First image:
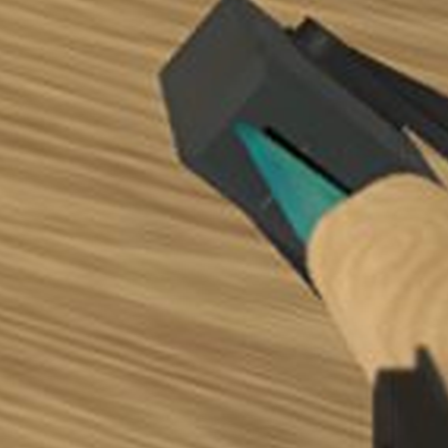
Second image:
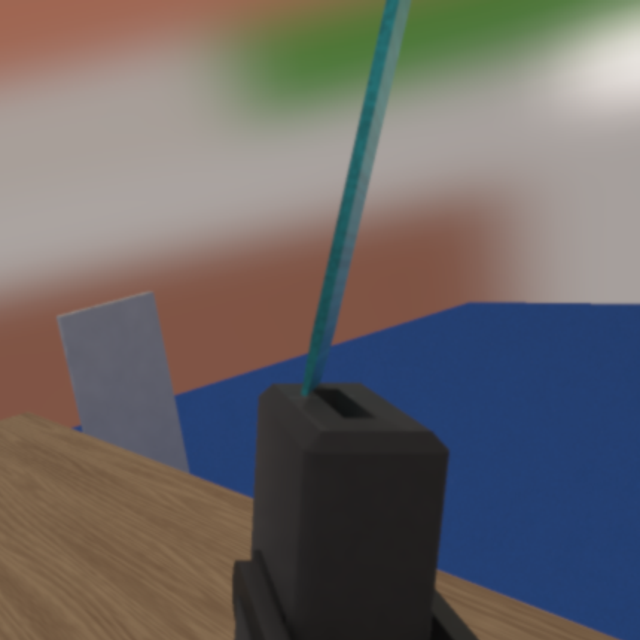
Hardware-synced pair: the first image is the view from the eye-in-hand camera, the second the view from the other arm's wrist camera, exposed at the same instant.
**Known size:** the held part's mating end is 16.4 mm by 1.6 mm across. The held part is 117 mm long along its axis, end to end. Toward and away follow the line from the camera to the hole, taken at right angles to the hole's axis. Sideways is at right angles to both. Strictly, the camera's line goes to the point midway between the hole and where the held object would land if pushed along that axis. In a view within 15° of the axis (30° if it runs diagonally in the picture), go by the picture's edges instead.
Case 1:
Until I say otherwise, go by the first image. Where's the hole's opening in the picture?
(313, 183)

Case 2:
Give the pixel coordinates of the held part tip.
(268, 177)

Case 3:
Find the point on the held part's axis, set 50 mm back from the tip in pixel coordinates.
(378, 268)

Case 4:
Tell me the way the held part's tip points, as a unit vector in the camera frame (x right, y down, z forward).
[-0.14, -0.15, 0.98]

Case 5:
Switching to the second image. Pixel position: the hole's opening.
(340, 402)

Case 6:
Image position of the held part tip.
(311, 388)

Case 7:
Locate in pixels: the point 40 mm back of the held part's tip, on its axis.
(377, 98)

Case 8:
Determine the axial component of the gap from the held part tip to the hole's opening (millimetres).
1 mm

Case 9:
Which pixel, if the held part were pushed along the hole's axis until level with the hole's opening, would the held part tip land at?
(310, 394)

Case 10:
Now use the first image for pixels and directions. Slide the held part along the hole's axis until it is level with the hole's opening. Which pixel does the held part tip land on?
(267, 175)

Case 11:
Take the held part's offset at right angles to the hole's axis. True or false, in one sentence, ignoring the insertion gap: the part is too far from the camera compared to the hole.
False, it is not too far from the camera.

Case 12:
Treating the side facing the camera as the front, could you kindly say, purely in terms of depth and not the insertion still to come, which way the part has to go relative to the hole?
Toward the back

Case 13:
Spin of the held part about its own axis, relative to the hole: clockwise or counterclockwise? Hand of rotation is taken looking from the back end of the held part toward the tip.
clockwise

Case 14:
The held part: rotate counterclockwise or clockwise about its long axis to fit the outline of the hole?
counterclockwise

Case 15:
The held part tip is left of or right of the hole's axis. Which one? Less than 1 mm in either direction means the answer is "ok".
left

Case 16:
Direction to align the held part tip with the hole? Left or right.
right

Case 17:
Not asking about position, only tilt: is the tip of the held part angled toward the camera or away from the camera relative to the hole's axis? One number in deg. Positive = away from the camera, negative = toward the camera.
5

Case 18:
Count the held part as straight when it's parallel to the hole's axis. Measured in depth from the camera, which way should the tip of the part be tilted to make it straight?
Toward the camera

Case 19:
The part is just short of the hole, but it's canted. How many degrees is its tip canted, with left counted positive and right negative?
+8°
